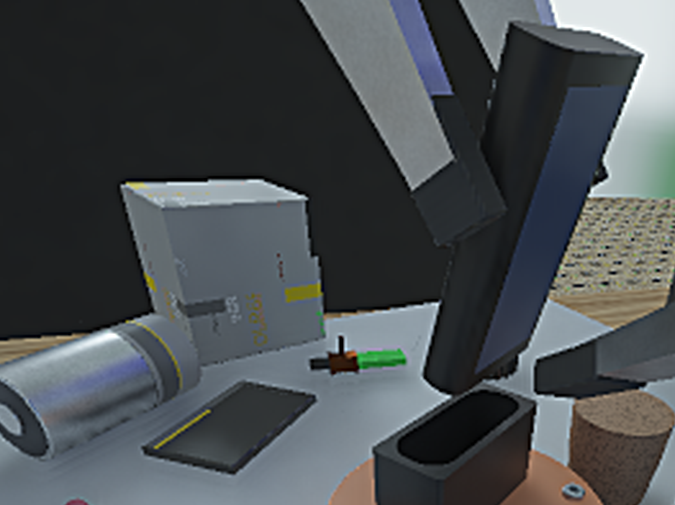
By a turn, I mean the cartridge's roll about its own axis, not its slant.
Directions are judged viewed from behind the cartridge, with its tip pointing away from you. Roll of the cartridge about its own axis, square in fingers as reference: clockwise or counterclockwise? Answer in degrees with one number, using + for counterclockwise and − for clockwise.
0
